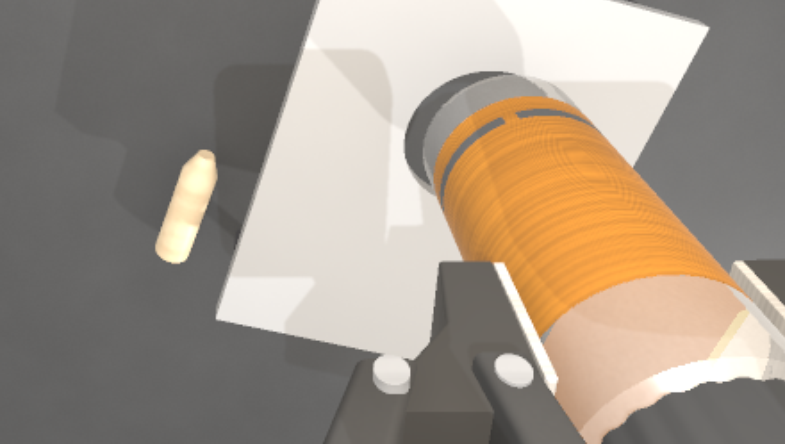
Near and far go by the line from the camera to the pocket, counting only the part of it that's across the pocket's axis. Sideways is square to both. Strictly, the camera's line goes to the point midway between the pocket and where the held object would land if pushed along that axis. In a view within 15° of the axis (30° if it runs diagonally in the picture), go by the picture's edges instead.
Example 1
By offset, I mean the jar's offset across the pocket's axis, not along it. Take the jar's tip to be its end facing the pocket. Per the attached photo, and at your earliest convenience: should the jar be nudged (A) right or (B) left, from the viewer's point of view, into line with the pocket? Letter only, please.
B
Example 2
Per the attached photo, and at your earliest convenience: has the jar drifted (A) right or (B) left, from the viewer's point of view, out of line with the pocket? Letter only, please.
A
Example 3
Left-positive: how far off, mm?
-3.4 mm
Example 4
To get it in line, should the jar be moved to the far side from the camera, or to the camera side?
To the far side from the camera, 2.8 mm.
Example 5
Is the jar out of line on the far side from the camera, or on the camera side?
On the camera side, 2.8 mm.
